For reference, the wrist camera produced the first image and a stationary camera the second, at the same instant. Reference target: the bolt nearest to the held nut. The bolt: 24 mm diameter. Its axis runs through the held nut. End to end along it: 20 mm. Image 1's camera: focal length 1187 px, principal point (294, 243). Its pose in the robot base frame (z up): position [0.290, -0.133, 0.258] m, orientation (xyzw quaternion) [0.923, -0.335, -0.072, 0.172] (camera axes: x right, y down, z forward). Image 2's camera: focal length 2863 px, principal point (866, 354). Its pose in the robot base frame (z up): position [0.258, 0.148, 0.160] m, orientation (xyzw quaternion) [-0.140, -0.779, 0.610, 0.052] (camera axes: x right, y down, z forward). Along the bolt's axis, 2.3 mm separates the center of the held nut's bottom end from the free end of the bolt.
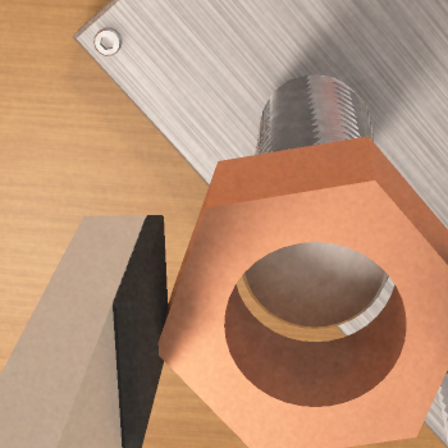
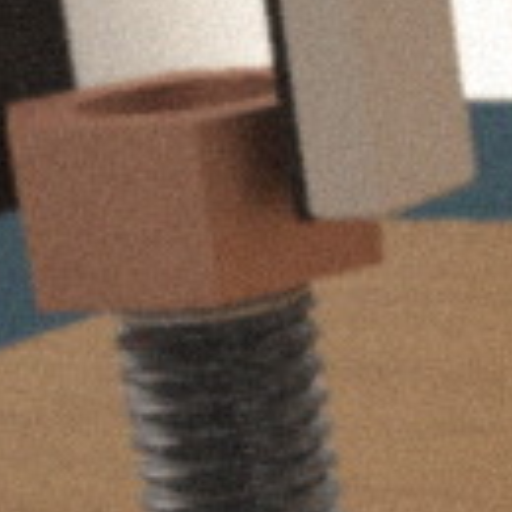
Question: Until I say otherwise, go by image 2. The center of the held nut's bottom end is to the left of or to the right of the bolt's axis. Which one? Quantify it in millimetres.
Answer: 0 mm
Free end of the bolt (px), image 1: (314, 262)
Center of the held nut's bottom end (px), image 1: (315, 268)
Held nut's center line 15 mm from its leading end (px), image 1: (315, 310)
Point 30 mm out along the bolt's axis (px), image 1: (314, 351)
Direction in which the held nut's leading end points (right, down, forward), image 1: [0.02, -0.37, 0.93]
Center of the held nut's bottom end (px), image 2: (207, 268)
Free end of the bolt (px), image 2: (211, 288)
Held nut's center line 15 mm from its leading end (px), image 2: (188, 141)
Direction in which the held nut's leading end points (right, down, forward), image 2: [0.09, 0.96, 0.25]
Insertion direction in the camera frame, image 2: [0.09, 0.96, 0.25]
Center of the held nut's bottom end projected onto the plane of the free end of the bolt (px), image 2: (210, 288)
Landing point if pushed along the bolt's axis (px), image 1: (315, 262)
